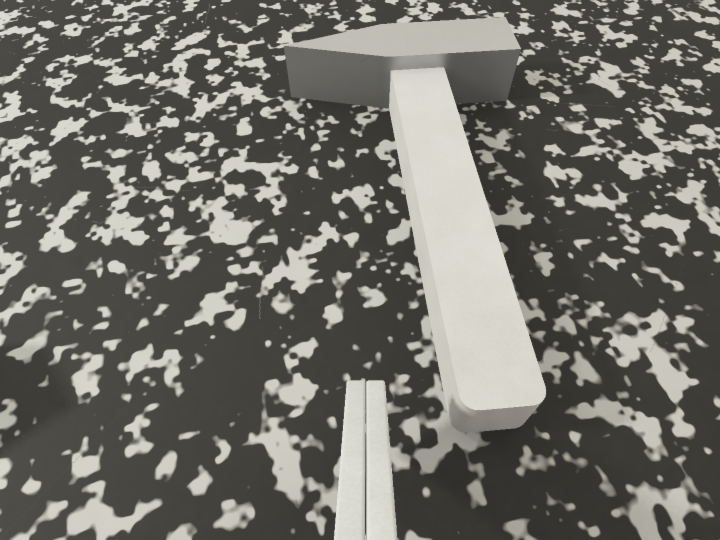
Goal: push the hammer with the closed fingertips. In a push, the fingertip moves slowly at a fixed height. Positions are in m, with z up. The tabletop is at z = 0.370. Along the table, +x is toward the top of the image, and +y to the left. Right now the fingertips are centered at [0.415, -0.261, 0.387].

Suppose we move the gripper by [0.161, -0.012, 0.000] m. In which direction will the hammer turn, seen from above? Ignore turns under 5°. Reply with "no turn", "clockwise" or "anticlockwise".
no turn
